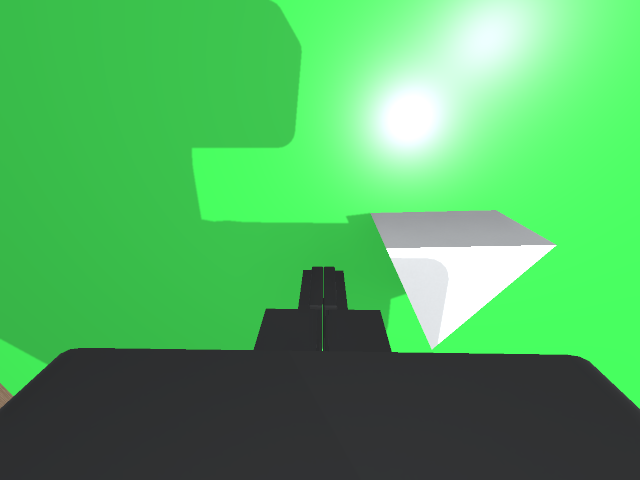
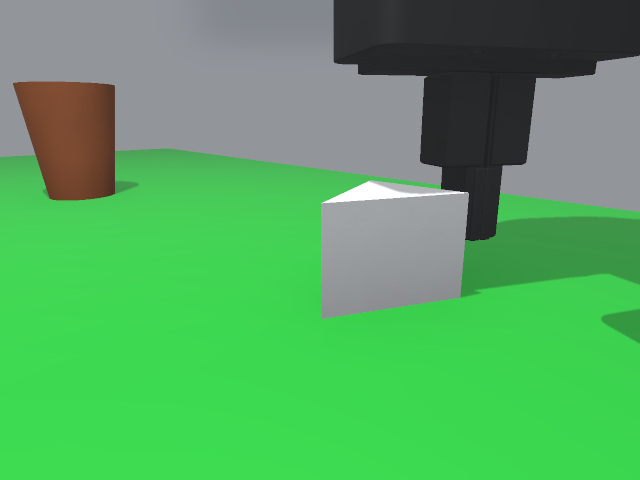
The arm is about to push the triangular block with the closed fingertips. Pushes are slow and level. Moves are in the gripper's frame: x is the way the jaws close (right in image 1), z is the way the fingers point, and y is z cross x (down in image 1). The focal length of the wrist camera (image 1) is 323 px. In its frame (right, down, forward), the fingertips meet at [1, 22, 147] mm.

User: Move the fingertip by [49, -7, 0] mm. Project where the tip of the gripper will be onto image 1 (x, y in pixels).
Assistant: [432, 274]

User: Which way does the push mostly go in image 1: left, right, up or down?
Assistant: right

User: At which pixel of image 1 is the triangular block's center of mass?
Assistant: [437, 259]

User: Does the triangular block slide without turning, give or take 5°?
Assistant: No.
